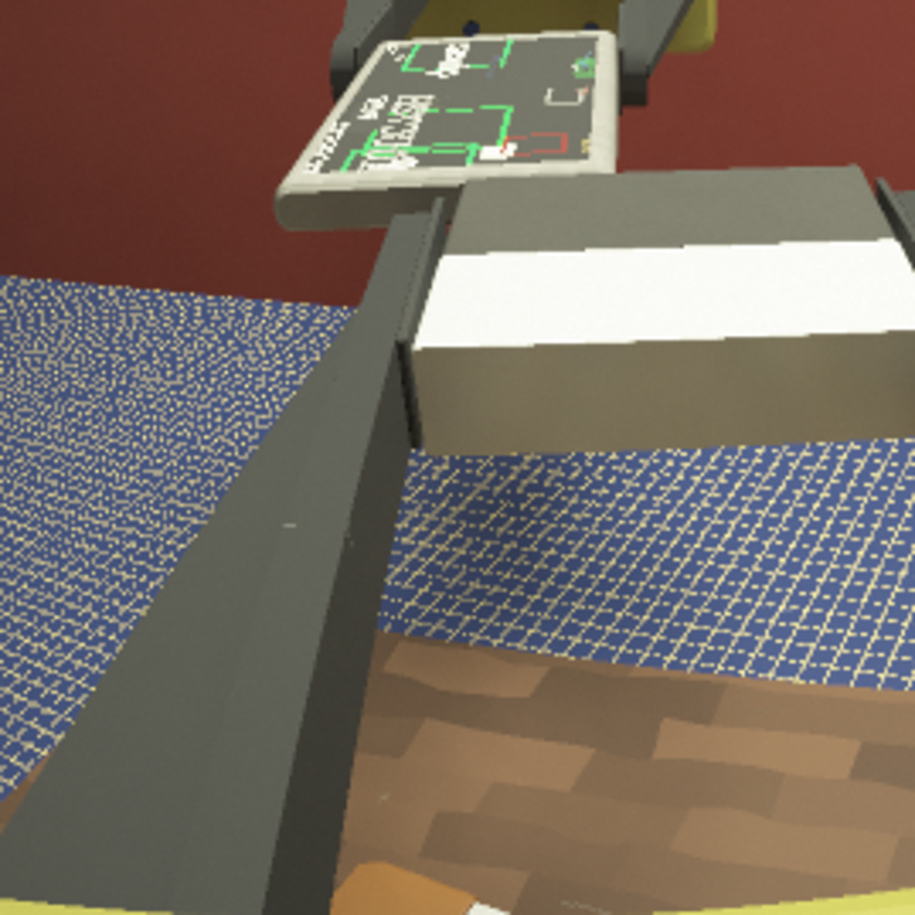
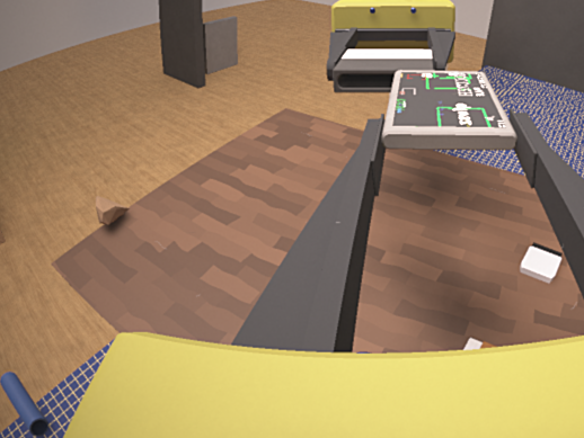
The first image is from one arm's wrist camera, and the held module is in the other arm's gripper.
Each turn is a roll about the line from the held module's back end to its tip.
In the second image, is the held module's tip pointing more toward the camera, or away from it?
away
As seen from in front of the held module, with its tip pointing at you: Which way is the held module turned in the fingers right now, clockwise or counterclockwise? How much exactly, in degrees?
counterclockwise, 4°
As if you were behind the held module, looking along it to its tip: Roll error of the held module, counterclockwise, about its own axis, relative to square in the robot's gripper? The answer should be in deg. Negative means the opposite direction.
-4
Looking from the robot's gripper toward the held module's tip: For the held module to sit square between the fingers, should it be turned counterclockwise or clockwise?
counterclockwise
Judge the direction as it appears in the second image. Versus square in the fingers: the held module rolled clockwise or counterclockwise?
clockwise
